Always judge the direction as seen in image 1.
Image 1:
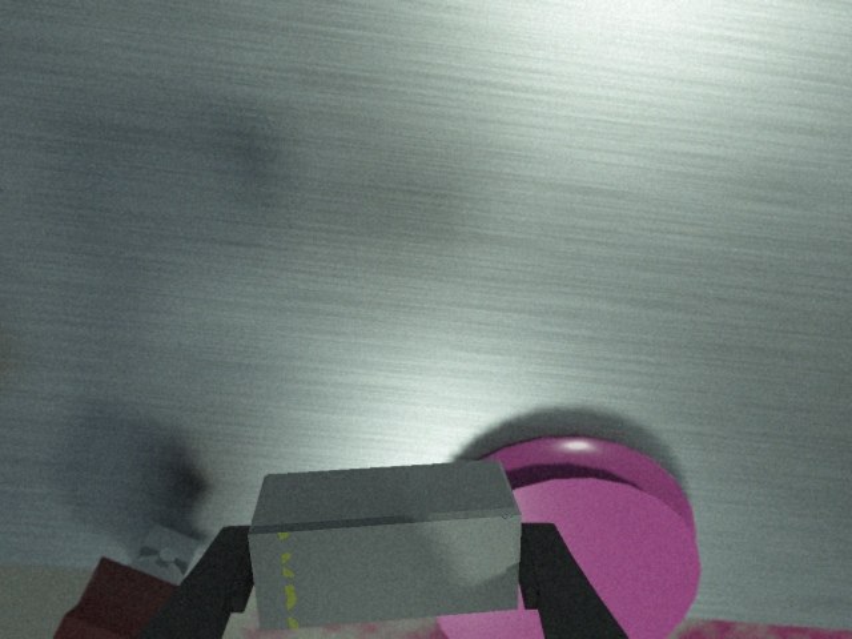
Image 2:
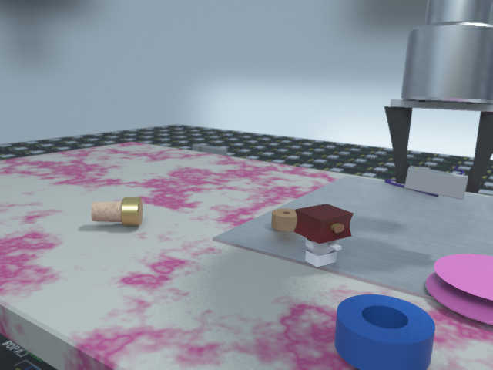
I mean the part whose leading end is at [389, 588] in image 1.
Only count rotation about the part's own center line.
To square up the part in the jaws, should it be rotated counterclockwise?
No
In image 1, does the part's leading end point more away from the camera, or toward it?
Away
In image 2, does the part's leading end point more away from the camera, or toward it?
Toward
